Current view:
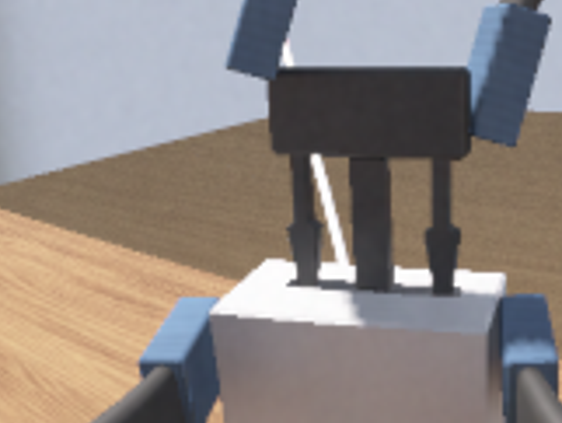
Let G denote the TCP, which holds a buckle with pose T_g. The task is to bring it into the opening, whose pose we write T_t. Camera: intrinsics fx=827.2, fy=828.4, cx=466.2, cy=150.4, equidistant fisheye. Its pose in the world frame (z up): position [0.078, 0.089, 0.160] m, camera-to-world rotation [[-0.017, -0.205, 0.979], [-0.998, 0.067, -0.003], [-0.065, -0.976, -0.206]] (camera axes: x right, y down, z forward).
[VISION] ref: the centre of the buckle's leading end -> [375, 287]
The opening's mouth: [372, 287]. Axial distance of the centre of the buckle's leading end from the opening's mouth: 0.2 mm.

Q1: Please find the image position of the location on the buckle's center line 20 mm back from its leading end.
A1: [370, 192]
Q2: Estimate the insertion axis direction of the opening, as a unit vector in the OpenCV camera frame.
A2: [0.01, 0.98, 0.21]
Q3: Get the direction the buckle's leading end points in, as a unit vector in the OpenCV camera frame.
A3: [0.01, 0.98, 0.22]
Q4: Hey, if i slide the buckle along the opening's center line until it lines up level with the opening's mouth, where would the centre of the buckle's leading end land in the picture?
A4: [375, 288]
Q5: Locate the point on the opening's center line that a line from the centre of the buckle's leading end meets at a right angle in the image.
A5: [372, 286]
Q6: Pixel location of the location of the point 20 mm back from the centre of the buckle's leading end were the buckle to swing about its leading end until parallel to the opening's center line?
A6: [370, 192]
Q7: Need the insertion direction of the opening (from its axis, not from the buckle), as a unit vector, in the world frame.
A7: [0.01, 0.05, -1.00]
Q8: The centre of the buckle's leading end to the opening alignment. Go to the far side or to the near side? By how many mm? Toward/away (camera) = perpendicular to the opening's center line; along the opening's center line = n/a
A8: 1 mm to the far side
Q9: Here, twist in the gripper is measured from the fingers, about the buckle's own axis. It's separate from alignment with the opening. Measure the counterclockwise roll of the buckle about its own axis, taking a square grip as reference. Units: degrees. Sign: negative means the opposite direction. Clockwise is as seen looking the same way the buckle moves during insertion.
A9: -23
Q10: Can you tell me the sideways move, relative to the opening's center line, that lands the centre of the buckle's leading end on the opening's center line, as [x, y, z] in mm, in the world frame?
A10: [0.5, 0.5, 0.0]
